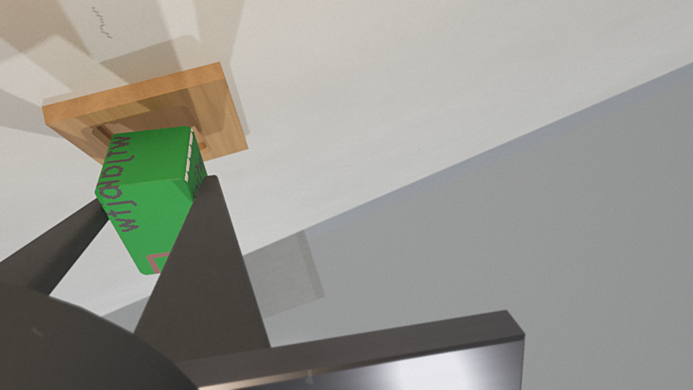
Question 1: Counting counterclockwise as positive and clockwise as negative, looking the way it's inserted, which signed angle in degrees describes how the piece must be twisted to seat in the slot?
2°
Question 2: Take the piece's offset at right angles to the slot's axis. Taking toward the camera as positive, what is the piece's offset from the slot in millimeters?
-1.7 mm
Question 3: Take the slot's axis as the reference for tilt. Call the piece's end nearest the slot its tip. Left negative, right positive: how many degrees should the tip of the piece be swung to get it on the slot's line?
-15°
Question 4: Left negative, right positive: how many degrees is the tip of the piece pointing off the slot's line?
15°
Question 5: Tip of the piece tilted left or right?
Right
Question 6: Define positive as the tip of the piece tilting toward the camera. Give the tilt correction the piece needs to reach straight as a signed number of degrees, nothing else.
30
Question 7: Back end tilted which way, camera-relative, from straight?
Toward the camera.
